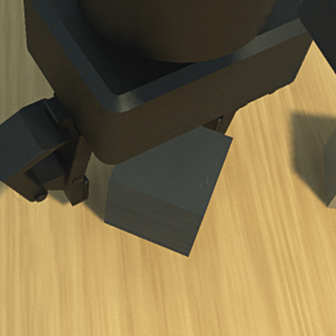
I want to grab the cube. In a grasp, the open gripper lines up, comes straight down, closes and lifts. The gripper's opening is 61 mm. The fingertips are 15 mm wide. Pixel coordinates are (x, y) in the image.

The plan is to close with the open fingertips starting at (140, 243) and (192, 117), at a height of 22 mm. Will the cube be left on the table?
No.
